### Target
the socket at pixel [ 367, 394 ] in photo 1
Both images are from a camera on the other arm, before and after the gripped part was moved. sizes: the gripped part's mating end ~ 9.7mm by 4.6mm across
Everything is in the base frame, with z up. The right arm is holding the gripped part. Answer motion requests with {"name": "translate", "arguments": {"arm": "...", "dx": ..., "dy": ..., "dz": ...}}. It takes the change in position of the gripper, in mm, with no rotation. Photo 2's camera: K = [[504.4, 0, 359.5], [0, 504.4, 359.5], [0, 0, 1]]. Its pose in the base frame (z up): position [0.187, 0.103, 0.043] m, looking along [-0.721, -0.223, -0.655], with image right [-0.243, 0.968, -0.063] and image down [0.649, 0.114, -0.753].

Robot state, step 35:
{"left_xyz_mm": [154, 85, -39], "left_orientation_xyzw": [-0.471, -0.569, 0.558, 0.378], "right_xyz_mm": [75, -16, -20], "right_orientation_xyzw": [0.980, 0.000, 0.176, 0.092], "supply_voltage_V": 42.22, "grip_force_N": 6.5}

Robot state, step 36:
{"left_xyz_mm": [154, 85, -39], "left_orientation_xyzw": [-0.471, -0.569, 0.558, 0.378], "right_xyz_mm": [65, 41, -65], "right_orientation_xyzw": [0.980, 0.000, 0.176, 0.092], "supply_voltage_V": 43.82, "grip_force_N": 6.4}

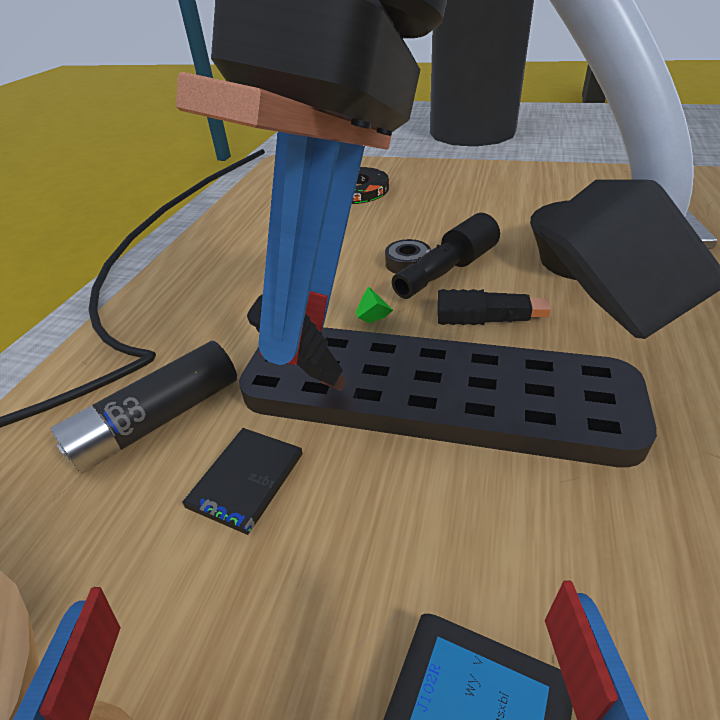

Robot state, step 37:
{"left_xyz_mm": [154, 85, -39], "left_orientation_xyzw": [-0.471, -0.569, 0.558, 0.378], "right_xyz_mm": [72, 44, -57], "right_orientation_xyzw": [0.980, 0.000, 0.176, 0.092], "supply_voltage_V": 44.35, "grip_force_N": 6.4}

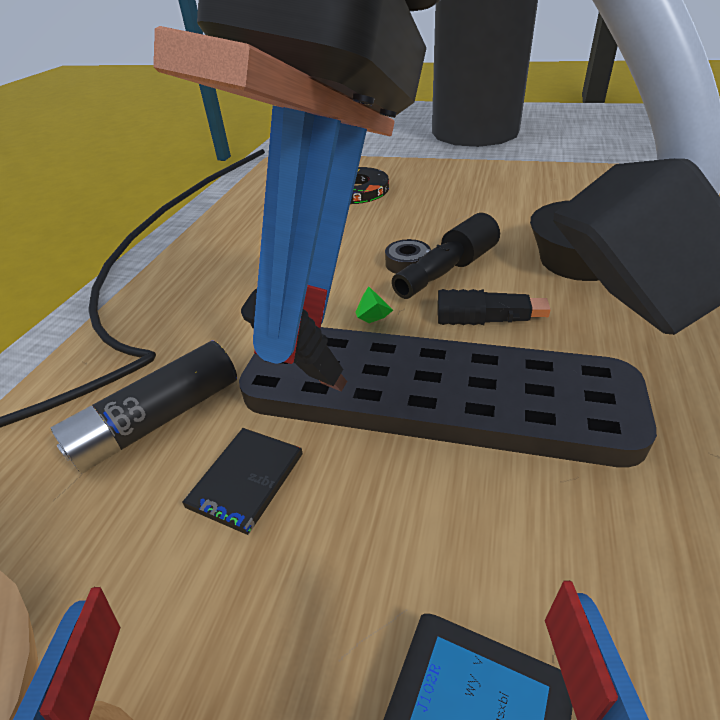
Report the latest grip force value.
6.4 N
